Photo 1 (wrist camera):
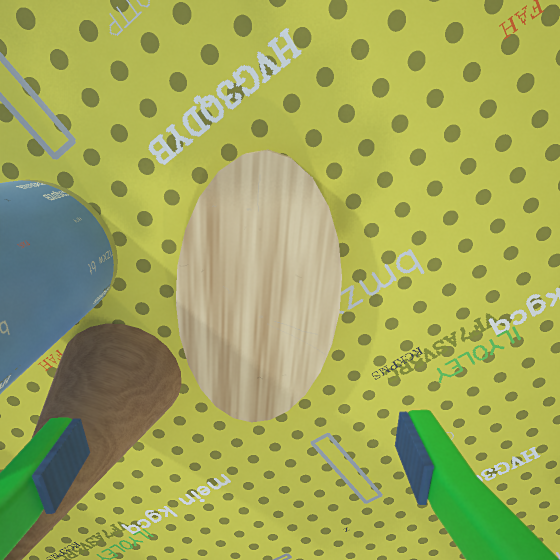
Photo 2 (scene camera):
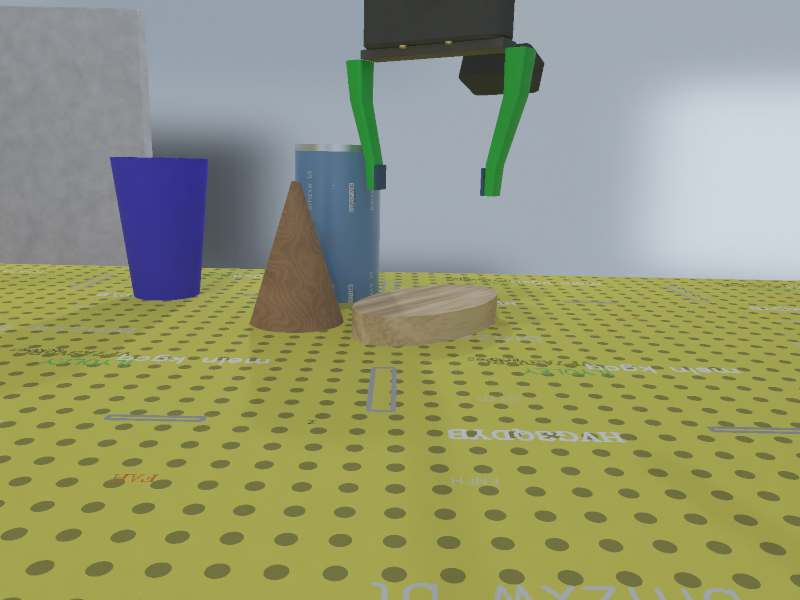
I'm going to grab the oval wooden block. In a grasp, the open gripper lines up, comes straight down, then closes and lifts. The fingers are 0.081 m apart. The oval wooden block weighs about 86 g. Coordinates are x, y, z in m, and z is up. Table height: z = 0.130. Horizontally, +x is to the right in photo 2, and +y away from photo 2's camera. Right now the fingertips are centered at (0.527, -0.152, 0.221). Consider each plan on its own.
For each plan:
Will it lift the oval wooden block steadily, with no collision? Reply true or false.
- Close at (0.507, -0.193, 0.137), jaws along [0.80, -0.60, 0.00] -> true
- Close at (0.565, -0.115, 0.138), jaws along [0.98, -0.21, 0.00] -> false
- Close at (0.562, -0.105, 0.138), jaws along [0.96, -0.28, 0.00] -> false
